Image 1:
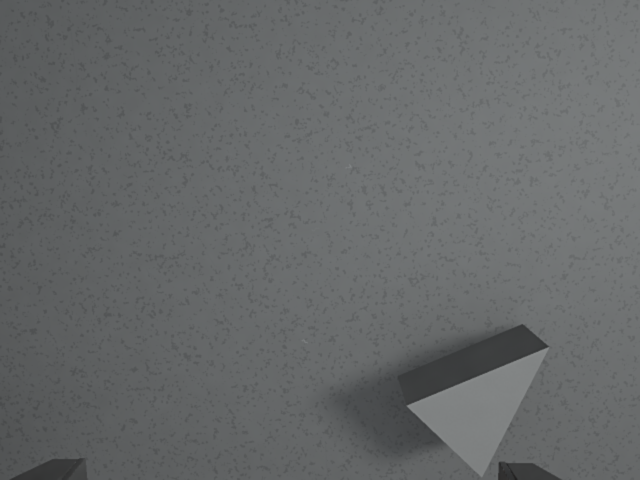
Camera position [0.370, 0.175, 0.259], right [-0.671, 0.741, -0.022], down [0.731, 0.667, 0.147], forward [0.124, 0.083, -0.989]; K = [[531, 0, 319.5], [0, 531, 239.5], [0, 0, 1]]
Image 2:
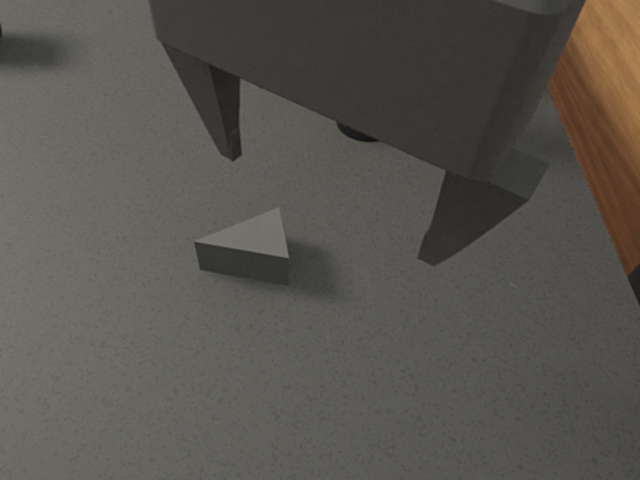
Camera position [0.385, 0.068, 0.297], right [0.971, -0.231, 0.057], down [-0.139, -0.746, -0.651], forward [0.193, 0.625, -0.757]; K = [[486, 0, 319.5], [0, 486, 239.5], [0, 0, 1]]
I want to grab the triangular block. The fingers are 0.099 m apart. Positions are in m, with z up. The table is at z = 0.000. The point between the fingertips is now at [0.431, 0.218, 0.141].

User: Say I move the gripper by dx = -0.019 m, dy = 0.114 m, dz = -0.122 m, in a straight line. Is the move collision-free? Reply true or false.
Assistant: true

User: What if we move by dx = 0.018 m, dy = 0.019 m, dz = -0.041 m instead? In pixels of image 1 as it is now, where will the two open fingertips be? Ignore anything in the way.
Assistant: [154, 471] and [459, 474]

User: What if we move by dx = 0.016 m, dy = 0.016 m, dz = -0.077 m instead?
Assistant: [183, 411] and [437, 412]
